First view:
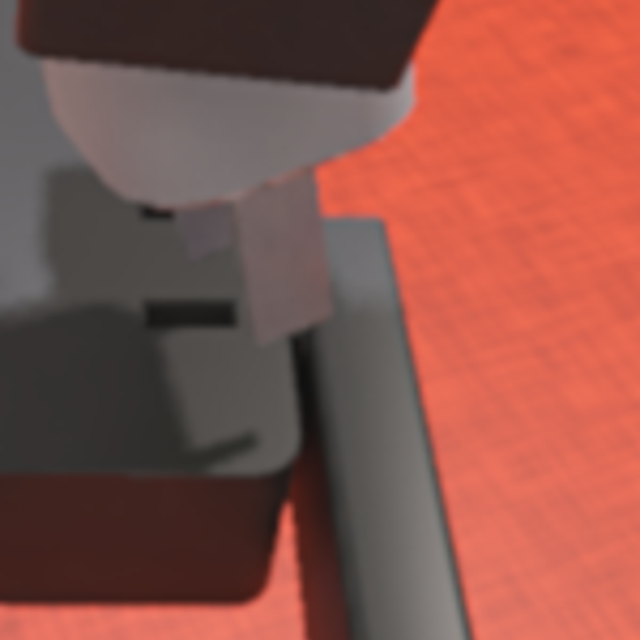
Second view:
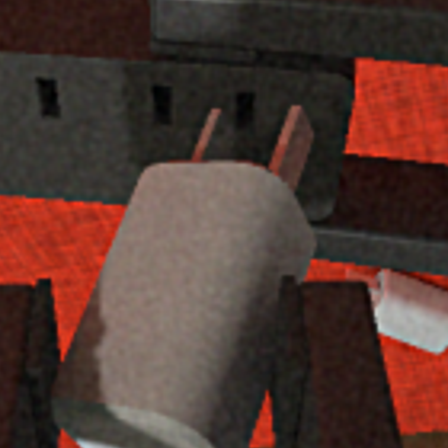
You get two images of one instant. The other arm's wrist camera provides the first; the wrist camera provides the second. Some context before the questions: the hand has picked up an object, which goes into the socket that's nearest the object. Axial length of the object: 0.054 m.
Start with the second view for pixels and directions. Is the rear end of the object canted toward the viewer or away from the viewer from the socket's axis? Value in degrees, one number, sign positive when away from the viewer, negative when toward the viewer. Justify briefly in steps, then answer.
If it were straight, the object would be seen about 40° from end-on
It's seen about 53° from end-on
Its rear end leans 53 - 40 = 13° away from the viewer, so its tip points toward the viewer
Final answer: 13
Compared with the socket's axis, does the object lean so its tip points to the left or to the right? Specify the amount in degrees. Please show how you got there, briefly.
Tip at (263, 120)
50 mm back along its center line: (148, 424)
If it were straight, that would be at (230, 404)
The difference has a component of 77.8 px to the left
At about 8.16 px/mm, that's 77.8 / 8.16 = 9.5 mm
Its rear end leans asin(9.5 / 50) = 11° that way, so its tip points to the right
Final answer: Right, 11 degrees
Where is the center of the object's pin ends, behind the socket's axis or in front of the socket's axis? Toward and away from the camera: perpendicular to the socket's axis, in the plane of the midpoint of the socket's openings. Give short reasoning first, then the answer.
The second view: tip at (263, 120), socket at (203, 109)
The first view: tip at (254, 287), socket at (186, 258)
Let g be the gap along the axis, d the offset away from the second view's camera, and s the offset to the right in the second view
s ≈ 9.2 mm
In the second view it looks 0.1 mm out along the axis: 0.64 g + 0.76 d - 0.03 s = 0.1
In the first view it looks 5.5 mm across the axis (right is positive): -1.0 d + 0.02 s = 5.5
Solving: g = 6.9 mm, d = -5.3 mm
Final answer: In front
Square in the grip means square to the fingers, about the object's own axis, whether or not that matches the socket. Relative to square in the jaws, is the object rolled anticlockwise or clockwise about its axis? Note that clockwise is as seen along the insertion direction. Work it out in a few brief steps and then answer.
Across its tip, its midline runs from (220, 121) to (308, 118)
Square in the fingers, that would run from (216, 107) to (310, 132)
So it's rolled about 25° anticlockwise
Final answer: Anticlockwise
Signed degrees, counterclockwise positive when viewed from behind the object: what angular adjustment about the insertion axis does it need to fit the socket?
-22
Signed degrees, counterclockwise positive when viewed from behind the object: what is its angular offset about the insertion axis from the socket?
+22
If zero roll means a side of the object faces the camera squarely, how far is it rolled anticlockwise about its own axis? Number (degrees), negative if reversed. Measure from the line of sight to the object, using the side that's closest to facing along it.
33
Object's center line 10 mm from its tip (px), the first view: (238, 180)
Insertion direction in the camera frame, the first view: [0.01, 0.63, 0.77]
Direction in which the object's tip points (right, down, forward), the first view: [0.20, 0.77, 0.61]
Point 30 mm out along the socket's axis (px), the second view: (178, 253)
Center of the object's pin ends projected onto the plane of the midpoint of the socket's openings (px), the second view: (266, 89)
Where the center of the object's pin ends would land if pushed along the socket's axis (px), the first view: (246, 342)
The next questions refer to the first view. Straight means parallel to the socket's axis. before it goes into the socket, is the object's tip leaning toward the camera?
yes
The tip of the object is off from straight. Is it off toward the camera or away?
toward
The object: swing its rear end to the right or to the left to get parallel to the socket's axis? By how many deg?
Right, 13 degrees
